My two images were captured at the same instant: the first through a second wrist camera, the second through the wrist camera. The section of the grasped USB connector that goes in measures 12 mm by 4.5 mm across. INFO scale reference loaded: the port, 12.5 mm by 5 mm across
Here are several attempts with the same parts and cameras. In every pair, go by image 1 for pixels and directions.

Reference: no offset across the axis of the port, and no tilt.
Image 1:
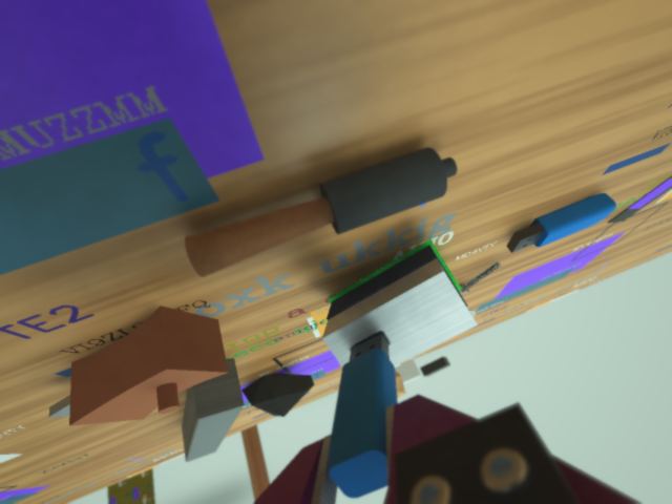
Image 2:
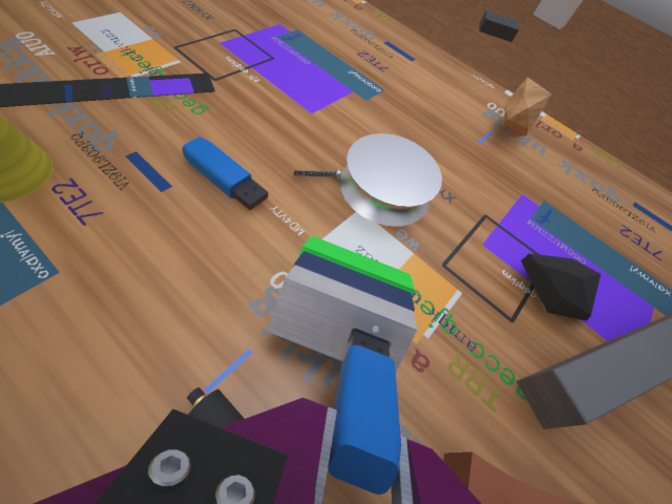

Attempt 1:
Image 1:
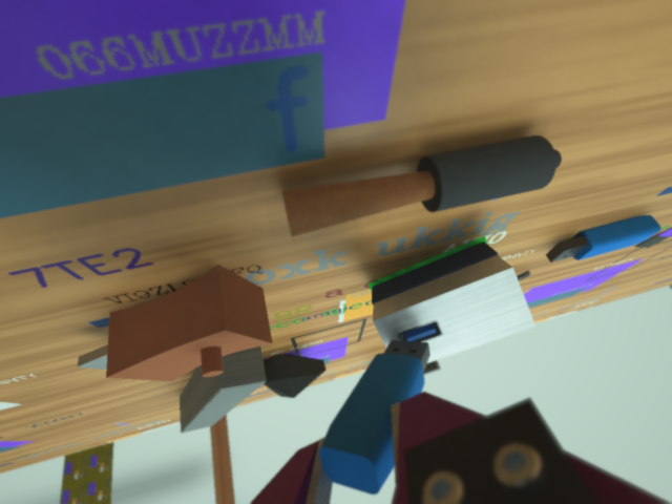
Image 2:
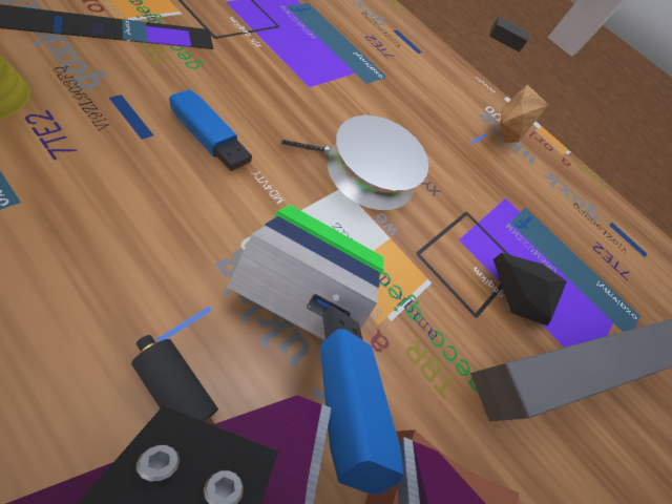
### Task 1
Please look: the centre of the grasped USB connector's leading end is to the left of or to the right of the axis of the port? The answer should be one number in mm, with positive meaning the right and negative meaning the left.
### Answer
-3.9

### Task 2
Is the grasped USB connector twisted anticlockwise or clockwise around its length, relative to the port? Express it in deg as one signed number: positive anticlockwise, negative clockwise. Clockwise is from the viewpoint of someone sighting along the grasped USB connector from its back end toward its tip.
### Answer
-15

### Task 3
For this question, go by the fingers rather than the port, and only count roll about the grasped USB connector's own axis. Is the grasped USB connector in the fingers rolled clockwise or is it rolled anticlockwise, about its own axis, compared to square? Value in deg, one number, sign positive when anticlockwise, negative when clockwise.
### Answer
-24

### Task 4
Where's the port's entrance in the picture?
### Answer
[420, 334]

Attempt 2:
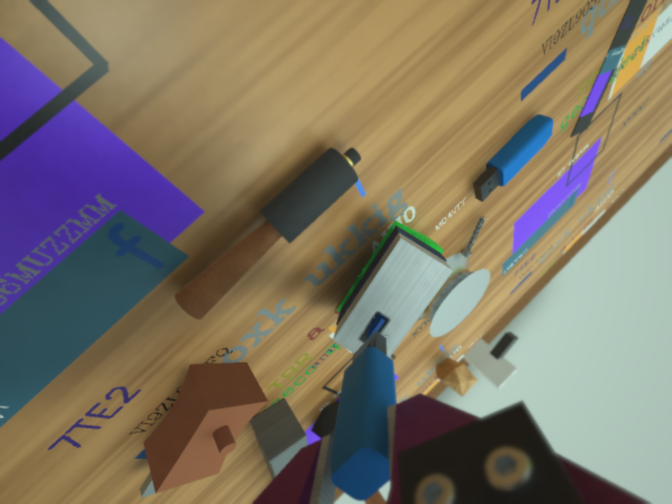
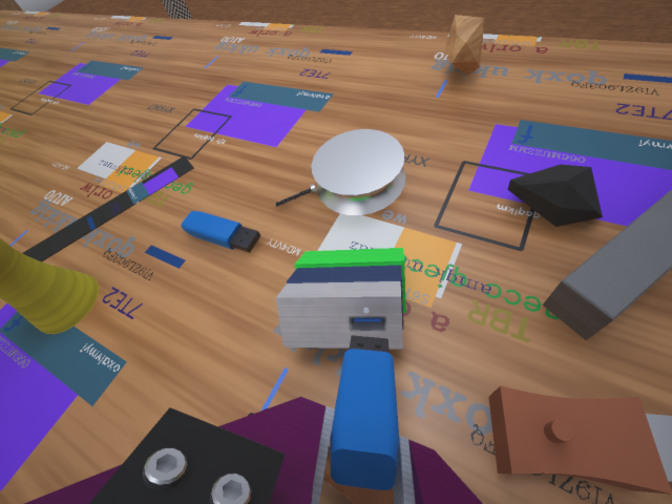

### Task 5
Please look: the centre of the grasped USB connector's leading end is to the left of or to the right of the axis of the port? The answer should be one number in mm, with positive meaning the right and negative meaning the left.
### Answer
-1.3

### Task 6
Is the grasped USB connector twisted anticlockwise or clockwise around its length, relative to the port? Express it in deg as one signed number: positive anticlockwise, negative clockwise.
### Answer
-7

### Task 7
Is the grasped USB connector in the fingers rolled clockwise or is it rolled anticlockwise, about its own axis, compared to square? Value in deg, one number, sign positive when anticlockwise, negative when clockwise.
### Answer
18

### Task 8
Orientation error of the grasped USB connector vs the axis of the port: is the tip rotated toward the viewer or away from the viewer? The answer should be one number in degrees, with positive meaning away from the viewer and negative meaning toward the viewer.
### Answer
-4

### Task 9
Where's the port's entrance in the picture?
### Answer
[374, 329]
